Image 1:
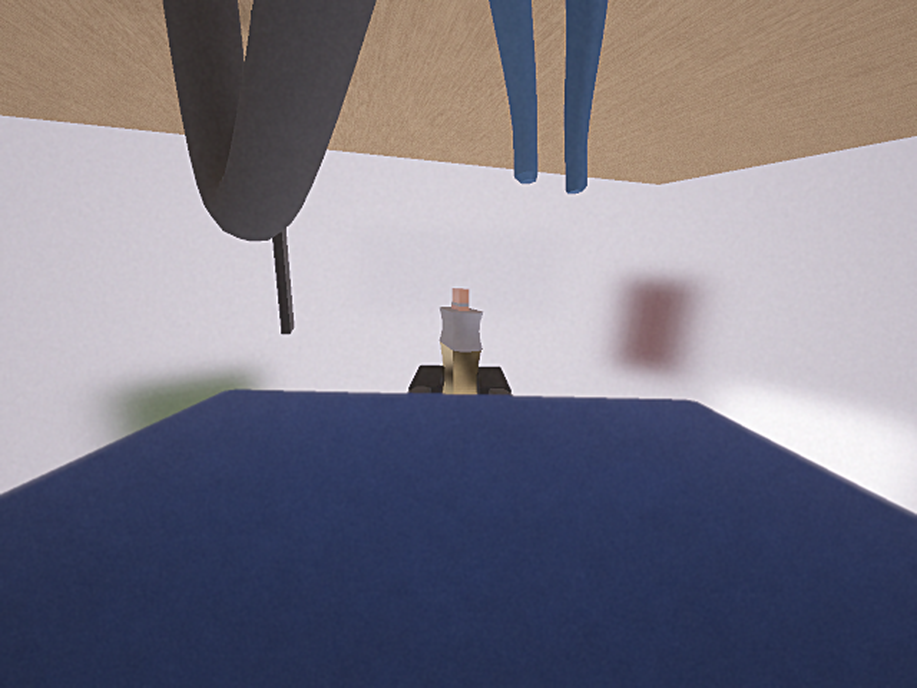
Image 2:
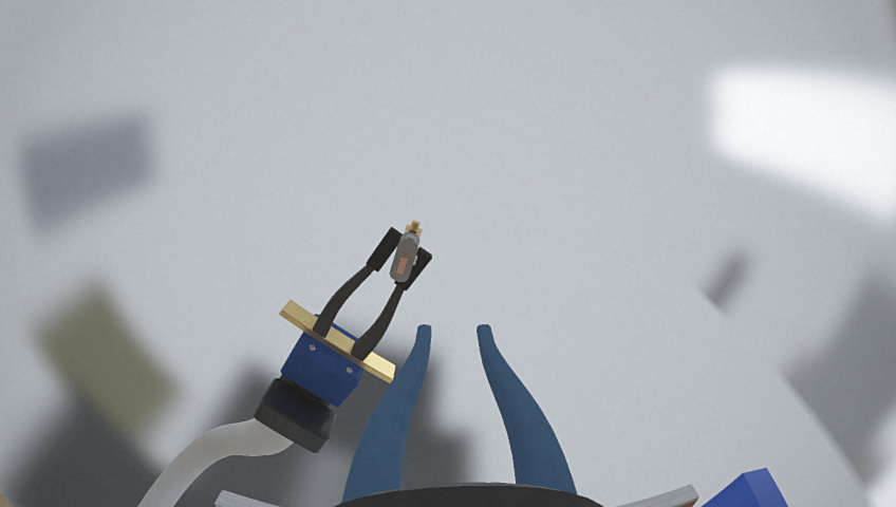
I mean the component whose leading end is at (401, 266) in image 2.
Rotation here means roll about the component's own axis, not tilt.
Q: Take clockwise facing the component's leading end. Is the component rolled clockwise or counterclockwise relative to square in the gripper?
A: counterclockwise
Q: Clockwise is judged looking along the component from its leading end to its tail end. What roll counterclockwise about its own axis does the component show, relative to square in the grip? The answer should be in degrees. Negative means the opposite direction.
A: 18
